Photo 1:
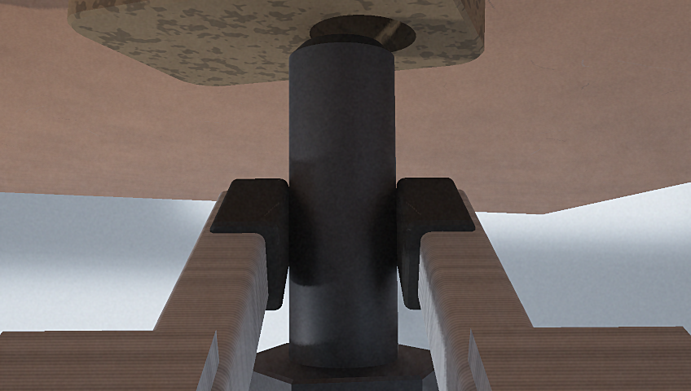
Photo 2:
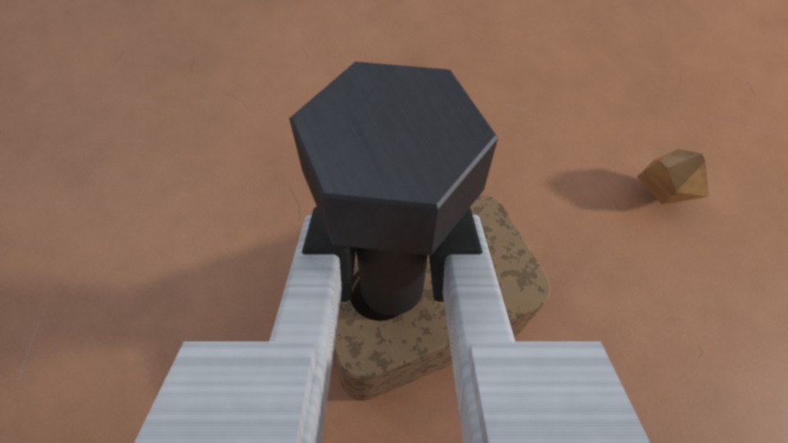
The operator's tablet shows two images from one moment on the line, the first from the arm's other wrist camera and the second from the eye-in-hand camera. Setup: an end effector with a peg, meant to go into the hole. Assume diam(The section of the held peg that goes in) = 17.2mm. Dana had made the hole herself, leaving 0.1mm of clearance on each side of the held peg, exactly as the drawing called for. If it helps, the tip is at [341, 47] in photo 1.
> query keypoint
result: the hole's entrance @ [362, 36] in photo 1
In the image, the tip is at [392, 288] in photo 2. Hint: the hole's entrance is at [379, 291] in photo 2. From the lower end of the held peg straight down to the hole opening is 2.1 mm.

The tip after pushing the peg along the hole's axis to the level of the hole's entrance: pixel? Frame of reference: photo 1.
[342, 35]
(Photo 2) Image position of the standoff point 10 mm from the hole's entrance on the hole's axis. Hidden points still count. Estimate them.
[380, 276]
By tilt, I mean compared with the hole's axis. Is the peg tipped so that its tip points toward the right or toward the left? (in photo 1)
Its tip points toward the left.
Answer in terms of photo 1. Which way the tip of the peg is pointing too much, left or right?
It points too much to the left.
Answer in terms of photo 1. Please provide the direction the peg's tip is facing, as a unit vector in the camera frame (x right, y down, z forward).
[-0.01, -1.00, 0.08]
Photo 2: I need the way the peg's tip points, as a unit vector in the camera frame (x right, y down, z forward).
[0.00, 0.53, 0.85]
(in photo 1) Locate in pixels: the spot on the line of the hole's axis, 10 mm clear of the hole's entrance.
[360, 96]
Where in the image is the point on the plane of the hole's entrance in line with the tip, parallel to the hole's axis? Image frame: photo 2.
[391, 291]
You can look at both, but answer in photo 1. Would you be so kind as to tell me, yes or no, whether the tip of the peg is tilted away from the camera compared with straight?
No
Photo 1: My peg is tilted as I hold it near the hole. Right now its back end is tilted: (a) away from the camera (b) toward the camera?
a
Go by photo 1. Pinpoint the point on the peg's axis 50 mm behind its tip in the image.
[343, 359]
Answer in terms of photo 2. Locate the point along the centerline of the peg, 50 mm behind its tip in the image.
[392, 181]
